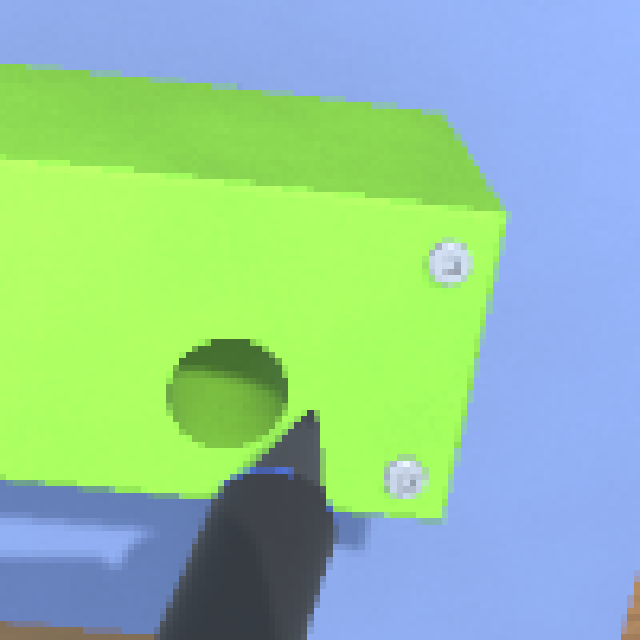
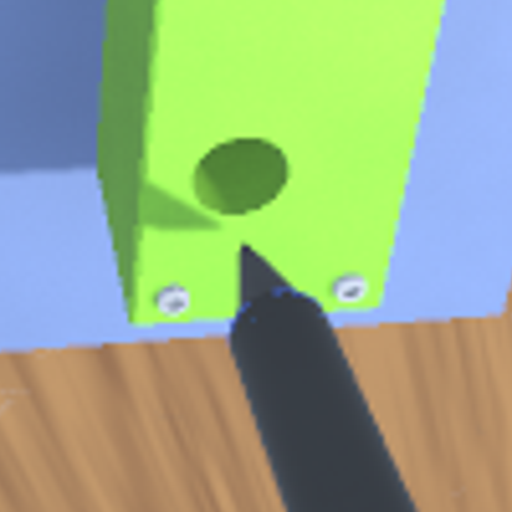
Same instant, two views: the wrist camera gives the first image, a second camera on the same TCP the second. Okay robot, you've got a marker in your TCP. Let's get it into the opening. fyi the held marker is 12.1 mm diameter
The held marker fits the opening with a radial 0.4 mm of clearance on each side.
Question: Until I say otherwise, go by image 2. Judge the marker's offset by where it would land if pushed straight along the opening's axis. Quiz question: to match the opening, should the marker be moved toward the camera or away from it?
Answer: Toward it
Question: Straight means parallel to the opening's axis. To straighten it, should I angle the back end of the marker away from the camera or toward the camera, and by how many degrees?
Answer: Away from the camera, 16 degrees
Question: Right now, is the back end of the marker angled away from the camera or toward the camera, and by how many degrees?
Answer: Toward the camera, 16 degrees
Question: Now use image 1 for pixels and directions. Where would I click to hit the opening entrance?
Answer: (227, 394)
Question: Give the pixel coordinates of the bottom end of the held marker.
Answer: (312, 414)
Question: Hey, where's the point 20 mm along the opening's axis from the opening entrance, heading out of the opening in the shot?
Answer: (247, 481)
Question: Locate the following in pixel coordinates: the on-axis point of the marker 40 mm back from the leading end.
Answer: (241, 611)
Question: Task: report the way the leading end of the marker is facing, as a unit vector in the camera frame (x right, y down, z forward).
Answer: [0.28, -0.49, 0.82]
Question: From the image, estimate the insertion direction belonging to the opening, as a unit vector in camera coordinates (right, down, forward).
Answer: [0.01, -0.50, 0.87]
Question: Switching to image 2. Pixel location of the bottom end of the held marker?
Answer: (244, 246)
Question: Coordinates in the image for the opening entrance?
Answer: (240, 176)
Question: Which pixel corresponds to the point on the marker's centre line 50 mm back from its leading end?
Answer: (327, 453)
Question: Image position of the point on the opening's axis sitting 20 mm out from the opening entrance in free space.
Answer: (272, 281)
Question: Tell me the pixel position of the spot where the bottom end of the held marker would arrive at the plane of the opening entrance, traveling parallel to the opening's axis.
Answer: (238, 226)
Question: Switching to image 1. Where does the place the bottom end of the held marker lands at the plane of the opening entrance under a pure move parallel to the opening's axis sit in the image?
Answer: (307, 397)
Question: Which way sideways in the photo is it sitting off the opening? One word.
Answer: right
